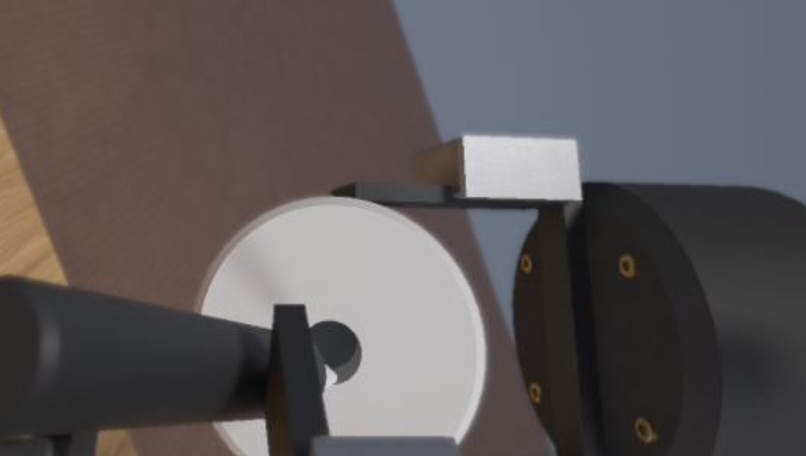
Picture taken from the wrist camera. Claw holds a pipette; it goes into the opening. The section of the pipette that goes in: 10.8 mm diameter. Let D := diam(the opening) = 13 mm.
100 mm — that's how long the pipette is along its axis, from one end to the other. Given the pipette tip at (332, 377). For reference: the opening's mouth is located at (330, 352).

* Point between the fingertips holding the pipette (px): (184, 353)
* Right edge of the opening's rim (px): (361, 352)
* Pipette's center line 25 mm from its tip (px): (289, 374)

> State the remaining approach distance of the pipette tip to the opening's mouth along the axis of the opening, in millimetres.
Hard to tell when looking along the axis: about 0 to 6 mm. A side view would help.
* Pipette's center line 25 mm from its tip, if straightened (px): (333, 401)
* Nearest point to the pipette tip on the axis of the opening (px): (330, 354)
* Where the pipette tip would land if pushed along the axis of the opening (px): (331, 374)

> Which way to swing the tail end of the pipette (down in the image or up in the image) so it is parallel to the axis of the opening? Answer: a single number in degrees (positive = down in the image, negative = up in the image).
9

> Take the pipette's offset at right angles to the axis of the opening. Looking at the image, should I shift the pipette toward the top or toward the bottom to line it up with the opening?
Shift it toward the top of the image.

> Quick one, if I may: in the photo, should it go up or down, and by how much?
Up, 4.5 mm

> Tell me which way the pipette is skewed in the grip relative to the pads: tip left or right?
Right

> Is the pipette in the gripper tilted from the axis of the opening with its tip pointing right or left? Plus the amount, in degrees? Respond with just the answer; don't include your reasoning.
17° right
